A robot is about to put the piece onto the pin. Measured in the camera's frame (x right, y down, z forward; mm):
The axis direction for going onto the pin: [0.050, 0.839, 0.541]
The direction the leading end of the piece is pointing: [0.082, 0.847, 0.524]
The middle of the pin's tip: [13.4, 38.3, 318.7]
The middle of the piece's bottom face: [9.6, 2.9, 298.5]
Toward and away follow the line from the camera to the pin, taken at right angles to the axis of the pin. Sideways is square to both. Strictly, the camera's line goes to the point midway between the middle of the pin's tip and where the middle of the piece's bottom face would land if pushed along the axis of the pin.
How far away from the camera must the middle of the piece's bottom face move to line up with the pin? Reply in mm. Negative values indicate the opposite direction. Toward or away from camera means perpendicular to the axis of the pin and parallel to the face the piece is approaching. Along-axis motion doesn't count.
-2

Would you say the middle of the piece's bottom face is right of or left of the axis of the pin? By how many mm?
left, 2 mm

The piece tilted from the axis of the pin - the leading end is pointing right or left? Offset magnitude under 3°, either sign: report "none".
none

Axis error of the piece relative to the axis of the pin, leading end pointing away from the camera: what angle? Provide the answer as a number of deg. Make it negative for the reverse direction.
-1
